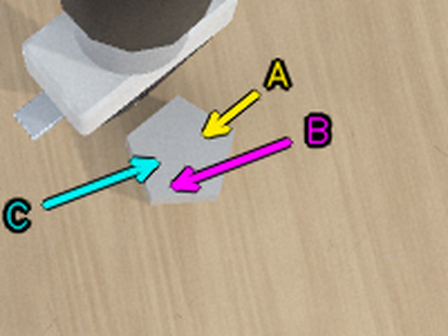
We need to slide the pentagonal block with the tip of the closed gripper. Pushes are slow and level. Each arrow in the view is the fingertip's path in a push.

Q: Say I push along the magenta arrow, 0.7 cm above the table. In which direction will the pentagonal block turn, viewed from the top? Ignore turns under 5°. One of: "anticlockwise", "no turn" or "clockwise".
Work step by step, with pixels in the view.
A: The push goes from (287, 142) to (175, 185).
In the view, it goes mostly left.
The center of mass is at (180, 154).
The push's line passes below the center of mass.
Pushing left, below the center of mass, turns it clockwise.
Answer: clockwise
